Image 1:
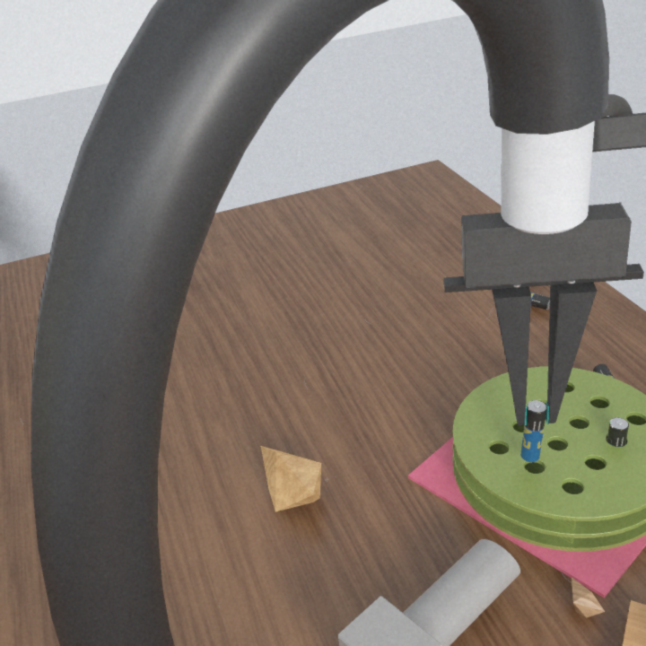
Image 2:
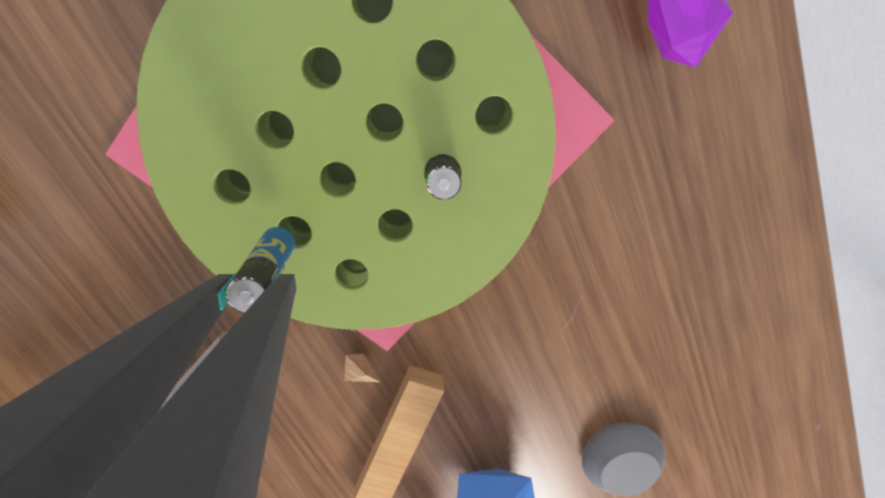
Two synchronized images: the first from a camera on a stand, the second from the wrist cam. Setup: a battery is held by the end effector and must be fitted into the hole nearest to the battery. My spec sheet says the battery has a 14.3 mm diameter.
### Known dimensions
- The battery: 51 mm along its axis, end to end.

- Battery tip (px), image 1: (530, 456)
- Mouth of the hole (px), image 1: (534, 465)
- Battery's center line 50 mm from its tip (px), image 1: (537, 406)
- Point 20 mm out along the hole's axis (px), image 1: (536, 447)
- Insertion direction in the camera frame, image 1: [0.09, 0.82, 0.56]
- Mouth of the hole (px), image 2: (293, 232)
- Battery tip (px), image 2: (278, 241)
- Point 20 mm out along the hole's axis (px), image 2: (282, 250)
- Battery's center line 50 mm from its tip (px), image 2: (246, 296)
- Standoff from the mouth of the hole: 11 mm
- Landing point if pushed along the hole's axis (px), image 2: (284, 232)
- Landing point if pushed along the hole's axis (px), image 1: (529, 466)
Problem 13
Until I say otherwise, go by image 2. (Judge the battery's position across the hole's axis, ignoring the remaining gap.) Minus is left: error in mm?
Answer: -4 mm
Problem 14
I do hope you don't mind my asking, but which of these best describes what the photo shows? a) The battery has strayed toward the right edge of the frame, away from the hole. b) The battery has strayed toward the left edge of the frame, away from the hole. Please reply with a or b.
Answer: b
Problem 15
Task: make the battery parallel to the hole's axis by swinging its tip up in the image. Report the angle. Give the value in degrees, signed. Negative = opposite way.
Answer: 0
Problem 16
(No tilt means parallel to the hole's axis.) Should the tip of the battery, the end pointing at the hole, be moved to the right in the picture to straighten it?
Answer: Yes
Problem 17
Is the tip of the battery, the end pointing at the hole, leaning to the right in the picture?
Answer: No
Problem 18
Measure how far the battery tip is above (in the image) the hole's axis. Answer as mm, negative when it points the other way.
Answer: 0
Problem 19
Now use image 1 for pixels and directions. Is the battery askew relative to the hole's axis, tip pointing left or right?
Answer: Left
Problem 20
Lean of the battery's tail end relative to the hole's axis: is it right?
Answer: Yes
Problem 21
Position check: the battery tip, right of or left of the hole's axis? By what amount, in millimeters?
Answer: Left, 4 mm
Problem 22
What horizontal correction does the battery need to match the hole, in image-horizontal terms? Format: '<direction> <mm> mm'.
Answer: right 4 mm
